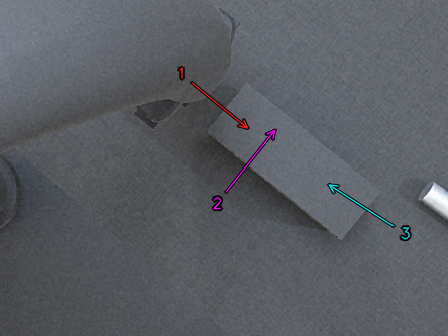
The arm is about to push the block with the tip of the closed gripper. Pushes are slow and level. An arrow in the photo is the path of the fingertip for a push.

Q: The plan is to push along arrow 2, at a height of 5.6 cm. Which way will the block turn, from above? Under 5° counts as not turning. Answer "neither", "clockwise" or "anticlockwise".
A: clockwise

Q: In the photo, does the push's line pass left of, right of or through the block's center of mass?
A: Left of it

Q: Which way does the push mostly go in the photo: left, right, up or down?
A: up
